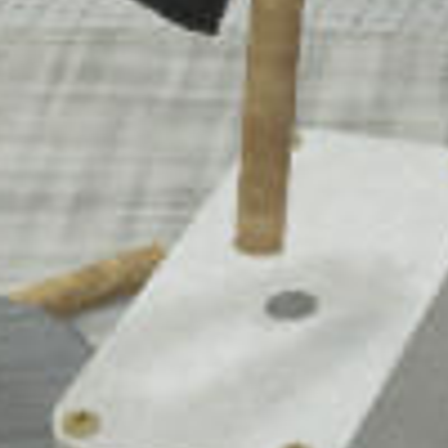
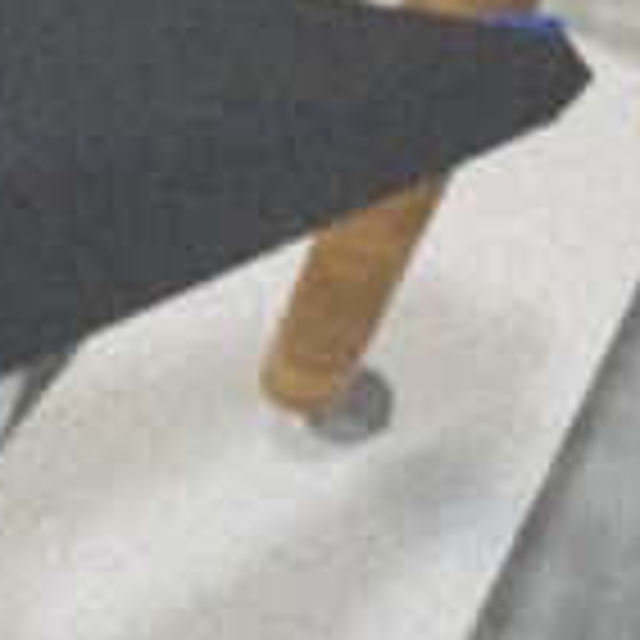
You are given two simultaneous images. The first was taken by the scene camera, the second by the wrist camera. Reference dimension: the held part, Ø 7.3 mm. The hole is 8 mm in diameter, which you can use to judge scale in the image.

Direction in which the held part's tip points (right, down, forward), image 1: [-0.15, 0.88, 0.45]
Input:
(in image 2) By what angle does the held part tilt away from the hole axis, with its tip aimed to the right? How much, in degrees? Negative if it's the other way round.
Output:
-9
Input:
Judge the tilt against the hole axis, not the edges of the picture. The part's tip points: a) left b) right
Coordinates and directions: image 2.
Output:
a
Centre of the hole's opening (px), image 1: [291, 305]
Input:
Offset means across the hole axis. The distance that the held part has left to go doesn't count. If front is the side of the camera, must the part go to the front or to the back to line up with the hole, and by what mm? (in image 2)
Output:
To the back, 2 mm.
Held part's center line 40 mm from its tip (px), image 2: [434, 90]
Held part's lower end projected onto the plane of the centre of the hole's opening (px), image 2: [300, 424]
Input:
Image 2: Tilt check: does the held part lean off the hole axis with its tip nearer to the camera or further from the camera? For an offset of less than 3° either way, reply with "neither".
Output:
Nearer
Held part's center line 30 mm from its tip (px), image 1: [273, 53]
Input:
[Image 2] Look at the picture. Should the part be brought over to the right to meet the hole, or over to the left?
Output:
right
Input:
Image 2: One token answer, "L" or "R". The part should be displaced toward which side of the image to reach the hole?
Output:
R
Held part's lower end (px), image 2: [305, 375]
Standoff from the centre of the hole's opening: 12 mm
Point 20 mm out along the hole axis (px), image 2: [364, 317]
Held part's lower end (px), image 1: [259, 247]
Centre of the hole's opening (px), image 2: [349, 403]
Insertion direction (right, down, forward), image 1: [-0.03, 0.81, 0.58]
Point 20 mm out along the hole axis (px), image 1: [281, 189]
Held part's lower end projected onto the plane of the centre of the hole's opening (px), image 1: [265, 315]
